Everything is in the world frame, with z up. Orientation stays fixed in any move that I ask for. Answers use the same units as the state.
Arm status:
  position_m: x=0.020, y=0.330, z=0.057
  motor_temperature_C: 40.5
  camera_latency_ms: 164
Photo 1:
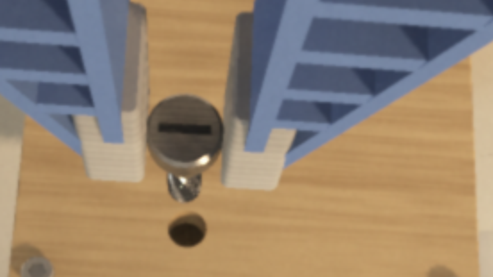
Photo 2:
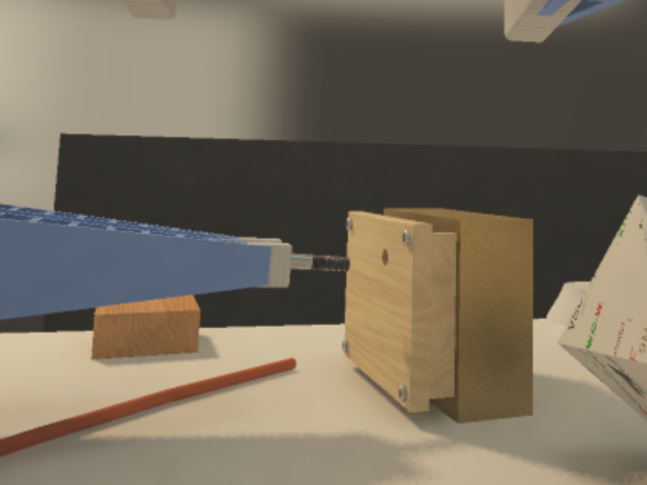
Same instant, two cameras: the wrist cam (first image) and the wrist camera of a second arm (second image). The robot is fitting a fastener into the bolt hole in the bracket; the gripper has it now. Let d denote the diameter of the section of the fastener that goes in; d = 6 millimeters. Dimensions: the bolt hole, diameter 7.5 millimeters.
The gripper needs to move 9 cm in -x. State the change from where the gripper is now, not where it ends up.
x=-0.090, y=0.000, z=0.000

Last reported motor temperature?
40.5 C
